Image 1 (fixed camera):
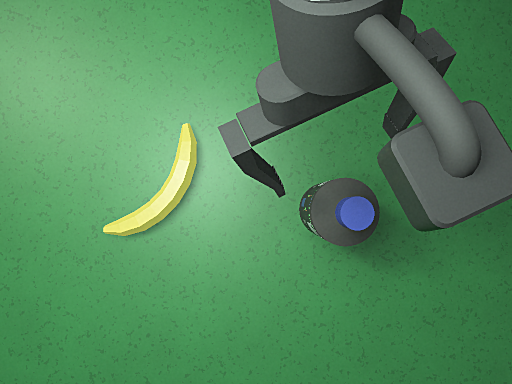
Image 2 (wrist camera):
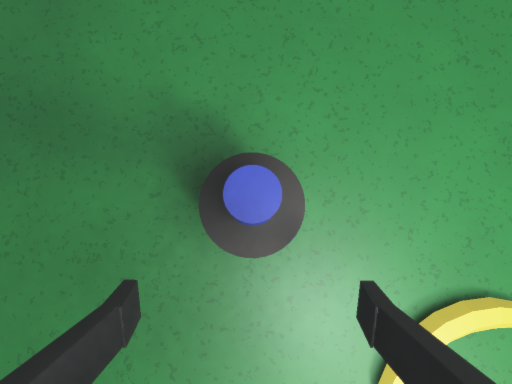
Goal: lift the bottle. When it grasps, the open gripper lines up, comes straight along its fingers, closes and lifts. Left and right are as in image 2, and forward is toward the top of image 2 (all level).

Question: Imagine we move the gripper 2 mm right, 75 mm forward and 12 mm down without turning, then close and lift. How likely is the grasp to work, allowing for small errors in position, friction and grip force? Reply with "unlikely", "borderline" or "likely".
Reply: unlikely
